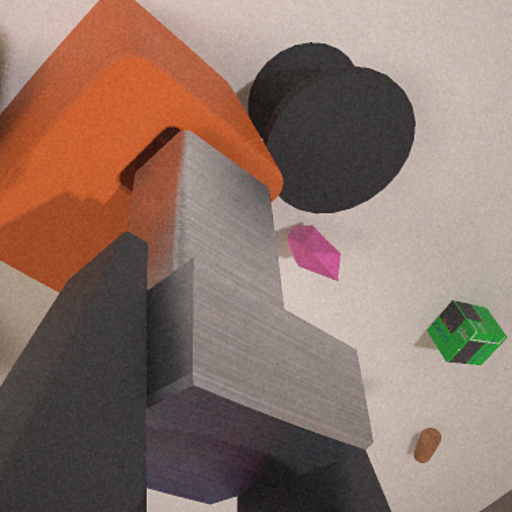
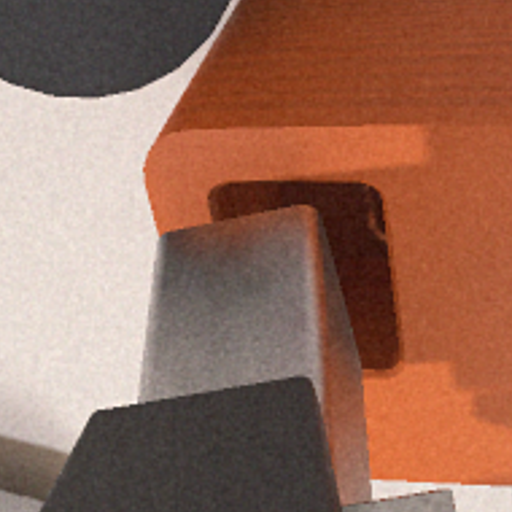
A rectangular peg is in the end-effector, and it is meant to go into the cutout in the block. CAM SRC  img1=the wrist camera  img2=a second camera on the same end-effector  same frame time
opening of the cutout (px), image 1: [185, 184]
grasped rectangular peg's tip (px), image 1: [202, 183]
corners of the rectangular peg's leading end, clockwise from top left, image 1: [131, 176], [184, 126], [273, 190], [218, 232]
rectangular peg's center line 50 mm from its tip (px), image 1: [203, 381]
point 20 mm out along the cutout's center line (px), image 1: [202, 238]
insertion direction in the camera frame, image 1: [-0.20, -0.55, 0.81]
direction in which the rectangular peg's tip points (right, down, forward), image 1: [0.00, -0.65, 0.76]
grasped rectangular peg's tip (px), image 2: [263, 309]
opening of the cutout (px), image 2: [310, 285]
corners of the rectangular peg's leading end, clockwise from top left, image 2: [151, 234], [317, 201], [364, 376], [218, 402]
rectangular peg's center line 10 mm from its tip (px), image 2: [263, 371]
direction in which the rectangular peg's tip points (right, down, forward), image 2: [0.00, -0.65, 0.76]
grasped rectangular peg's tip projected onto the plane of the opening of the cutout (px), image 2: [273, 284]
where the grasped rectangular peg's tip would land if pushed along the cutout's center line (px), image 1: [198, 172]
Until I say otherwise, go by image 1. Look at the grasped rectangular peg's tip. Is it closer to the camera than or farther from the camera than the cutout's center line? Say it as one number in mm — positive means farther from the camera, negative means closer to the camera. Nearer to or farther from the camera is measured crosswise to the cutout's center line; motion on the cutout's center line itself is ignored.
-2
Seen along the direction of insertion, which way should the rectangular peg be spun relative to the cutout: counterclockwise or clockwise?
It should be spun clockwise.
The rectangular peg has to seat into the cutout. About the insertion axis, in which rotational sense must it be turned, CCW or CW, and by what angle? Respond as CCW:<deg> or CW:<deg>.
CW:4
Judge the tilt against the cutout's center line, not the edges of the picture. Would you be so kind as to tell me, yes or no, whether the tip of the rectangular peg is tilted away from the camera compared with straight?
No
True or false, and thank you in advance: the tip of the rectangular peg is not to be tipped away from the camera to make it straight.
False
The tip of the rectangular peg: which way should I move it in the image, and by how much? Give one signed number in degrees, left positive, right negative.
13°
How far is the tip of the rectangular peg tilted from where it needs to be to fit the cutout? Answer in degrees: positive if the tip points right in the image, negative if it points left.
+13°
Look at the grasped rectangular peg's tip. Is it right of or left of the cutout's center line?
right
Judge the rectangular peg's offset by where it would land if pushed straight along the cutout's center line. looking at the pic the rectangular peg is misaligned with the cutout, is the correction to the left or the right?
to the left
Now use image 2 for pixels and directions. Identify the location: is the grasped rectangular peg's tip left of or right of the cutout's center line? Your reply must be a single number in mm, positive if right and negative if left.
-4
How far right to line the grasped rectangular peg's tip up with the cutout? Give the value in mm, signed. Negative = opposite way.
+4
